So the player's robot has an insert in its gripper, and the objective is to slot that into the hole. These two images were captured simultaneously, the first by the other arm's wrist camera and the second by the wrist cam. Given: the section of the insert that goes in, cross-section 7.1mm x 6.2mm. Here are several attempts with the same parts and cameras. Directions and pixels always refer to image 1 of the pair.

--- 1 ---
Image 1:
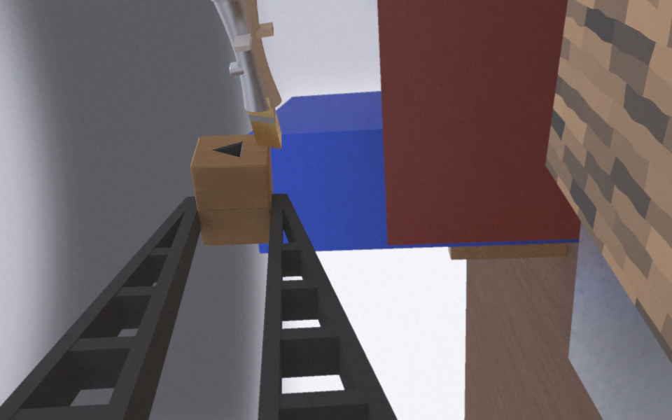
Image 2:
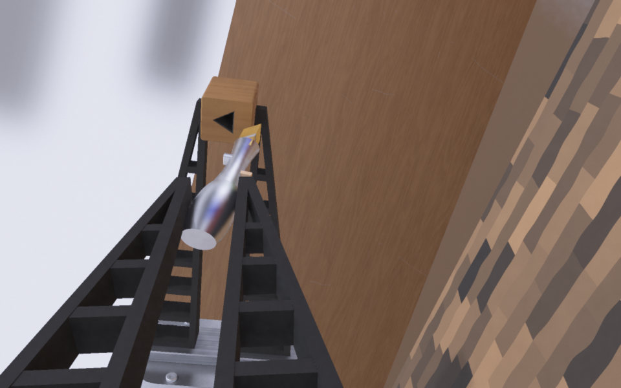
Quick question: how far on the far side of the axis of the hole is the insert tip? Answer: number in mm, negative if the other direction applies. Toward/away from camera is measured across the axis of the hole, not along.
-2.2

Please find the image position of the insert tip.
(273, 142)

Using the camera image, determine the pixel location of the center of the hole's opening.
(231, 149)

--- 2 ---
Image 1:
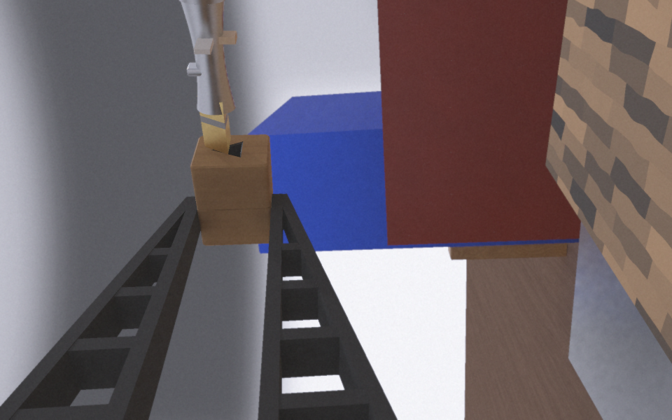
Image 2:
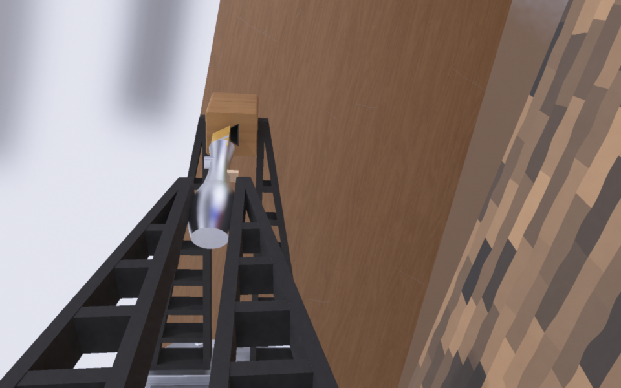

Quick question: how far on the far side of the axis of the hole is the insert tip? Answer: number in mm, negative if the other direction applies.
0.8

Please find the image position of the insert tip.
(221, 146)

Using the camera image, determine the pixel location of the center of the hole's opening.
(231, 149)

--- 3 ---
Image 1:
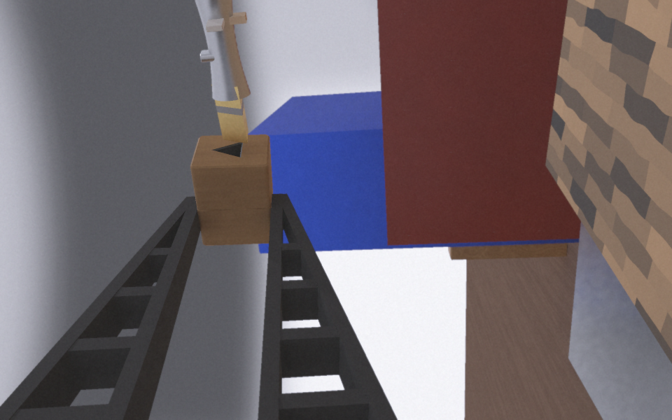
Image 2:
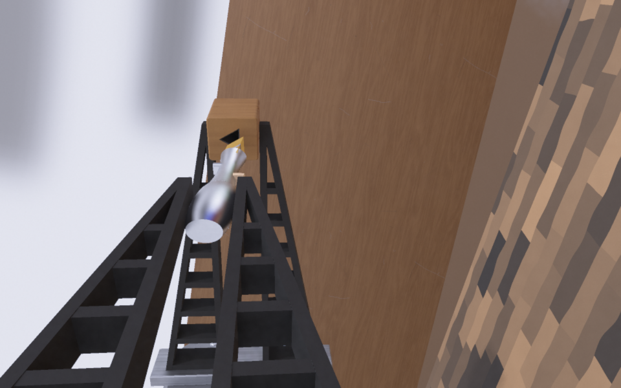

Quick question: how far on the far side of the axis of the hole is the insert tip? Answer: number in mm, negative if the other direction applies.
-1.1

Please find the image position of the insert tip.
(239, 138)

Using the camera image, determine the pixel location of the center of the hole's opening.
(231, 149)

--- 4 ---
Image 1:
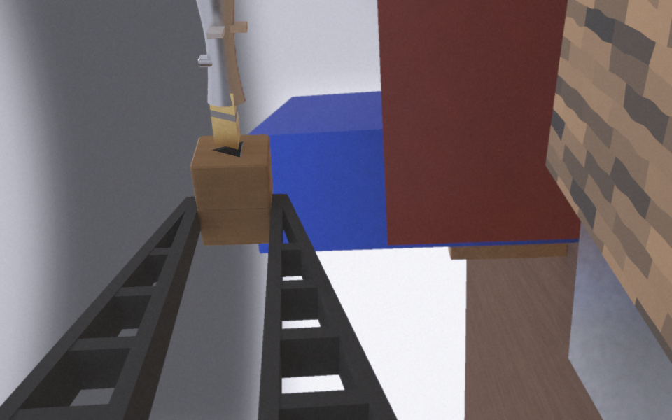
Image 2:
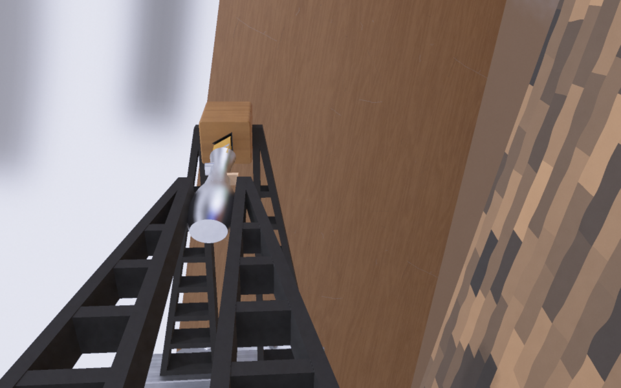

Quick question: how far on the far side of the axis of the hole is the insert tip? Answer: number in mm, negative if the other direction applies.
0.0

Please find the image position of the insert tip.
(231, 143)

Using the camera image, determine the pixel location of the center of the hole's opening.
(231, 149)
